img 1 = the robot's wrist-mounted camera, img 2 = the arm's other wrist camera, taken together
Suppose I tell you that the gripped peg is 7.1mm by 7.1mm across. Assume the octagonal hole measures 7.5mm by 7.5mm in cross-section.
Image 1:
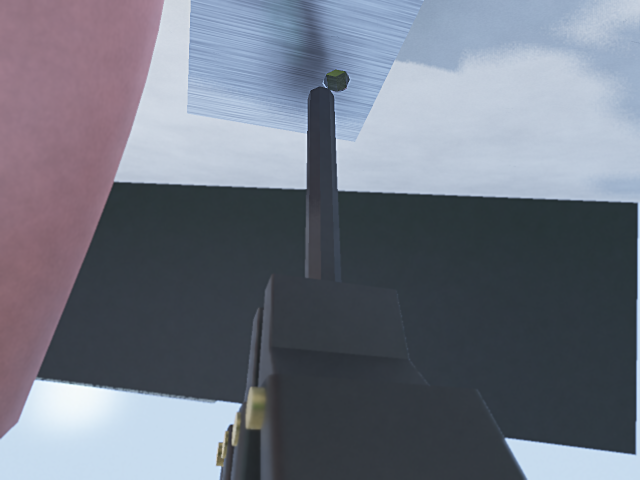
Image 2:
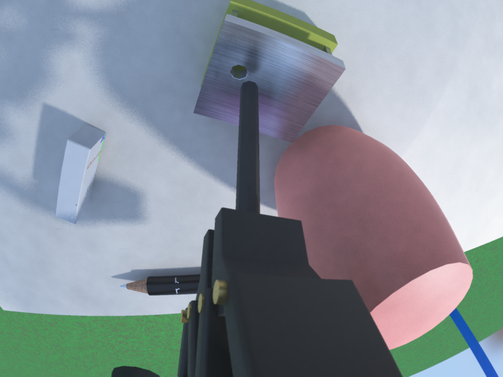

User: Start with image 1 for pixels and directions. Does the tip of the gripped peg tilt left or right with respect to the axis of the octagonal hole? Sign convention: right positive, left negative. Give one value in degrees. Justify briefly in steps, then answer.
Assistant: Tip at (320, 97)
50 mm back along its center line: (322, 242)
If it were straight, that would be at (334, 246)
The difference has a component of 11.3 px left
At about 4.47 px/mm, that's 11.3 / 4.47 = 2.5 mm
Its tail end leans asin(2.5 / 50) = 3° that way, so its tip points right
Answer: 3

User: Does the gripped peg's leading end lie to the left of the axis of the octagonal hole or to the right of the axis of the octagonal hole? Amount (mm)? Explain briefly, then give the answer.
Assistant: Tip at (320, 97), octagonal hole at (336, 81)
Gap along the axis ≈ 8.9 mm
Pushed straight in, it lands at (319, 77)
Its miss has a component of 17.1 px left
Scale that way ≈ 3.34 px/mm
Offset = 17.1 / 3.34 = 5.1 mm
Answer: 5.1 mm left

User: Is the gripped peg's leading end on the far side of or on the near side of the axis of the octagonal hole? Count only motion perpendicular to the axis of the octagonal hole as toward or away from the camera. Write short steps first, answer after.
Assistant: Image 1: tip at (320, 97), octagonal hole at (336, 81)
Image 2: tip at (249, 87), octagonal hole at (239, 72)
Let g be the gap along the axis, d the offset away from image 1's camera, and s the offset to the right in image 1
s ≈ -5.1 mm
In image 1 it looks 3.6 mm out along the axis: 0.62 g + 0.79 d + 0.02 s = 3.6
In image 2 it looks 5.9 mm out along the axis: 0.55 g - 0.82 d + 0.15 s = 5.9
Solving: g = 8.8 mm, d = -2.2 mm
Answer: Near side

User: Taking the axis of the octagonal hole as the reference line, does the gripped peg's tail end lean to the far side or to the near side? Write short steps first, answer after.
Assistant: If it were straight, the gripped peg would be seen about 40° from end-on
It's seen about 37° from end-on
Its tail end leans 40 - 37 = 3° to the near side, so its tip points to the far side
Answer: Near side
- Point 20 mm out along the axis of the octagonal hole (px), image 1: (342, 128)
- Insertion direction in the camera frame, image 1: [-0.06, -0.85, 0.53]
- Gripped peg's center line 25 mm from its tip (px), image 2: (248, 128)
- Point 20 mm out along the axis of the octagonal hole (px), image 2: (234, 99)
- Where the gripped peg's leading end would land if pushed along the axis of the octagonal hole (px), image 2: (250, 76)
